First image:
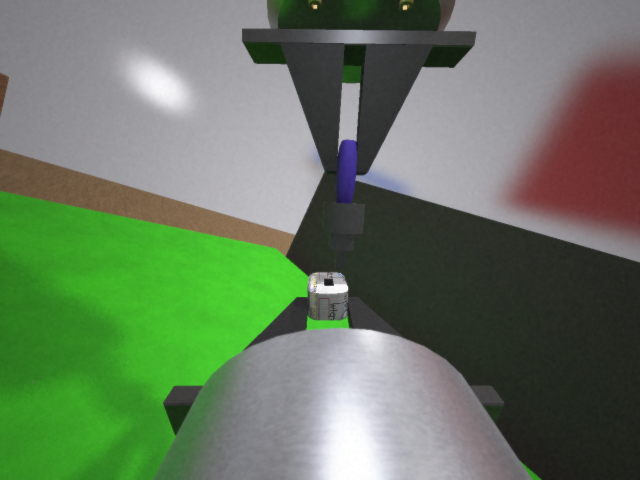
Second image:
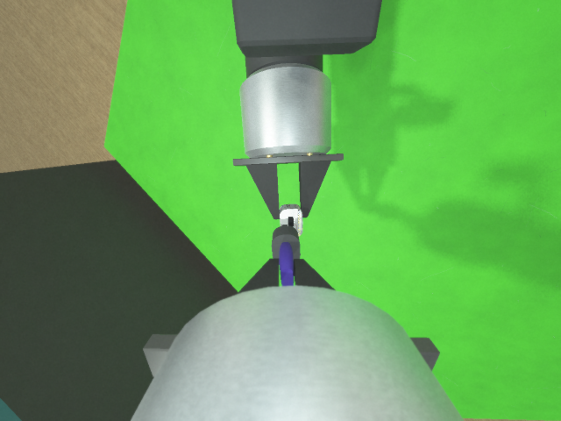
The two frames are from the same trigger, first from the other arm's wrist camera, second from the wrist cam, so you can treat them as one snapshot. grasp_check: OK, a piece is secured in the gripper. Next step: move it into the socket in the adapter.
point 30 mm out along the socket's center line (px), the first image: [329, 228]
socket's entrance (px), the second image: [290, 221]
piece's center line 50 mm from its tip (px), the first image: [345, 173]
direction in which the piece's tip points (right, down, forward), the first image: [-0.05, 0.98, 0.18]
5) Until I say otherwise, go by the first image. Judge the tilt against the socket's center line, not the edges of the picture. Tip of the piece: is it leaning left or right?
Left.
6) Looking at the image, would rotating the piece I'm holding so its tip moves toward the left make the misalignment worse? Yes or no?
Yes
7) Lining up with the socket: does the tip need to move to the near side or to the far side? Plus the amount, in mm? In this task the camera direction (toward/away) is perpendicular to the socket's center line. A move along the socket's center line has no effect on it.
near side, 3.9 mm
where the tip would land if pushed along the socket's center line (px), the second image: [284, 225]
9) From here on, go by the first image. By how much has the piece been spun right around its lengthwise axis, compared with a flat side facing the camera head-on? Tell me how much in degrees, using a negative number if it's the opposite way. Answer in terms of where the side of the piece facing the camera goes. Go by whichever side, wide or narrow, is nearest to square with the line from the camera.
8
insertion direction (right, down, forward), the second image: [-0.04, -0.35, 0.94]
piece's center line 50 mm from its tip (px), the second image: [286, 263]
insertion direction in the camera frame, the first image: [0.00, 0.98, 0.18]
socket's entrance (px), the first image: [328, 282]
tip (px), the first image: [339, 265]
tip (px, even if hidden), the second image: [285, 229]
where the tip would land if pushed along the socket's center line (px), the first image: [338, 279]
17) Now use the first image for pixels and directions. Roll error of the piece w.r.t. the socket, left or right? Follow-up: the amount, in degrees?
right, 1 degree
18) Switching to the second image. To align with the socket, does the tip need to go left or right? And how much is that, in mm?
right, 6.4 mm
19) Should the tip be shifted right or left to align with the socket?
right
